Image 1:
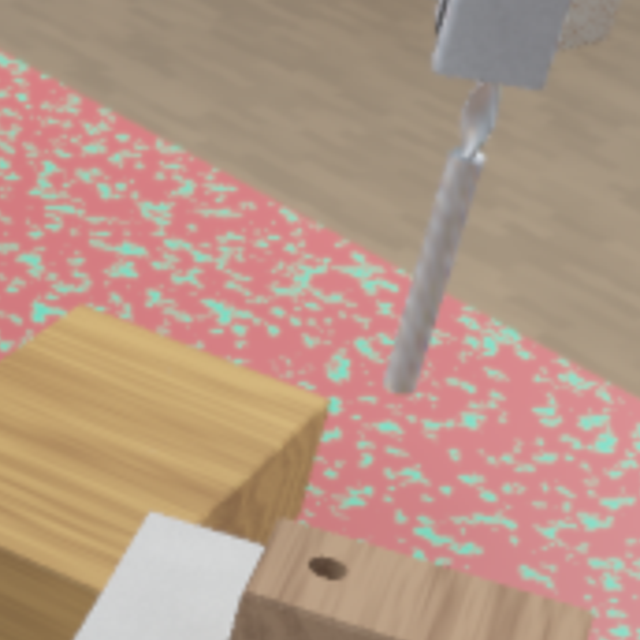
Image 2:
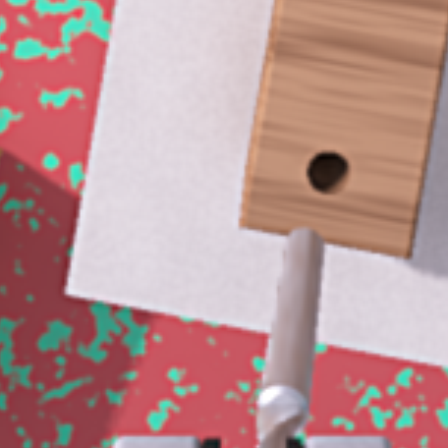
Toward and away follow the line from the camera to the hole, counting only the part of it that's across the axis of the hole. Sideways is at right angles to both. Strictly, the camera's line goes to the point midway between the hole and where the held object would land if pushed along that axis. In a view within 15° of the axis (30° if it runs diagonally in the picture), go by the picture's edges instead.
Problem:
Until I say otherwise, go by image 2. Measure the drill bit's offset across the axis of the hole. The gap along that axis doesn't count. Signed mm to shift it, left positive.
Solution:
-2.7 mm

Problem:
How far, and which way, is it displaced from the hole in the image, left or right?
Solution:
2.7 mm left

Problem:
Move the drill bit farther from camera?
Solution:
Yes

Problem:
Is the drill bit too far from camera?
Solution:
No

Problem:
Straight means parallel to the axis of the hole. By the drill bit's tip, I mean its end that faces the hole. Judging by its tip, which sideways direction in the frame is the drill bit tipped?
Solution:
Right
